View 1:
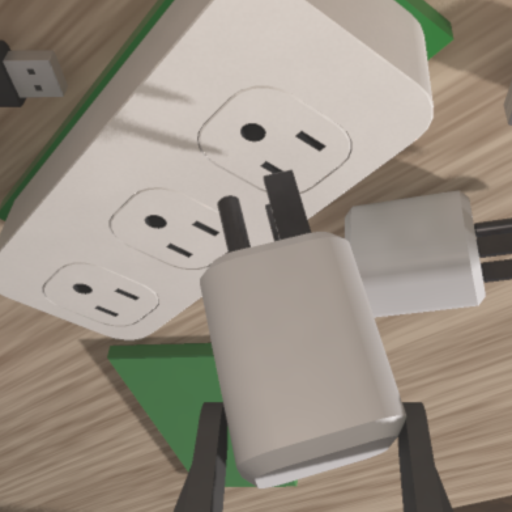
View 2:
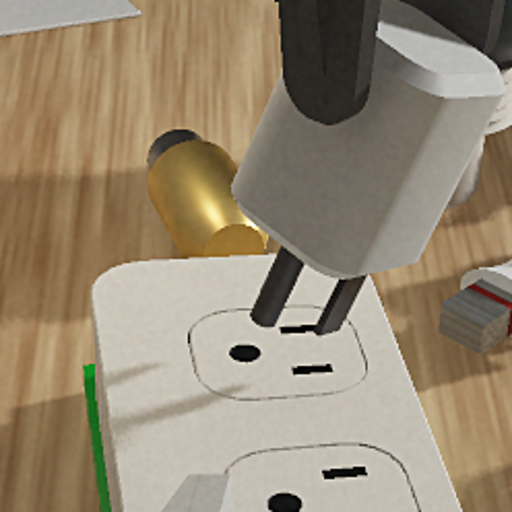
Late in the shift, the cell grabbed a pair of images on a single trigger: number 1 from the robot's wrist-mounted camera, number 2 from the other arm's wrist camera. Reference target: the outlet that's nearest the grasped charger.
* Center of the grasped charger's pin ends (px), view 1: (254, 193)
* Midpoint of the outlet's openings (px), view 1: (274, 145)
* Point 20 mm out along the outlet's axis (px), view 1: (267, 216)
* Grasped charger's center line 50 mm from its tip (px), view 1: (318, 434)
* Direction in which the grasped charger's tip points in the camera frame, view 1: [-0.26, -0.83, 0.49]
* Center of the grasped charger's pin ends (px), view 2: (282, 316)
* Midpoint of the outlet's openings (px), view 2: (277, 350)
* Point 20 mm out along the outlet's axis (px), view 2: (280, 256)
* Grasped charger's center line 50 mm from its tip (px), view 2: (404, 62)
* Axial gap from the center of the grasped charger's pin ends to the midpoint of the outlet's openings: 0.011 m
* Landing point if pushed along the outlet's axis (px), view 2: (280, 367)
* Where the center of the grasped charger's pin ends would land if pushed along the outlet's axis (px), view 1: (259, 156)
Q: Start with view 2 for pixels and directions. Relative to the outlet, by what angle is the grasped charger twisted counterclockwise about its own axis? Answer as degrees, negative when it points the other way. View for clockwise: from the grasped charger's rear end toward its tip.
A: 40
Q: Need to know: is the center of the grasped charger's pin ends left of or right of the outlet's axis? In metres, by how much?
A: Right, 0.001 m
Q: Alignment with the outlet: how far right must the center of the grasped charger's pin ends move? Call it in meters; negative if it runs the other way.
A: -0.001
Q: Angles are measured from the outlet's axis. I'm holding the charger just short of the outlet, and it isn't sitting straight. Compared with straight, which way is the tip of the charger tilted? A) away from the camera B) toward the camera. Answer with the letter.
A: B
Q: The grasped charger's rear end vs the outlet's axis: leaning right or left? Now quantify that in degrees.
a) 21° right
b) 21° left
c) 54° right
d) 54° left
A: a
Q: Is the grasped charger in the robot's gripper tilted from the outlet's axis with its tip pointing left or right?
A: Left
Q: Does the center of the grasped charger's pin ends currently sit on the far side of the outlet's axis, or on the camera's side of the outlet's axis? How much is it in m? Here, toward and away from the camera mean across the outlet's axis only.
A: Camera's side, 0.005 m
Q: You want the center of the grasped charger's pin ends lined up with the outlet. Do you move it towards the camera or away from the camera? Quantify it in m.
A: Away, 0.005 m
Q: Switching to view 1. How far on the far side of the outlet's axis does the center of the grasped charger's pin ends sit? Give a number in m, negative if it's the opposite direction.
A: 0.004
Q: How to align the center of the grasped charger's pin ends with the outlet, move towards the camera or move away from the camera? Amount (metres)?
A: Towards, 0.004 m
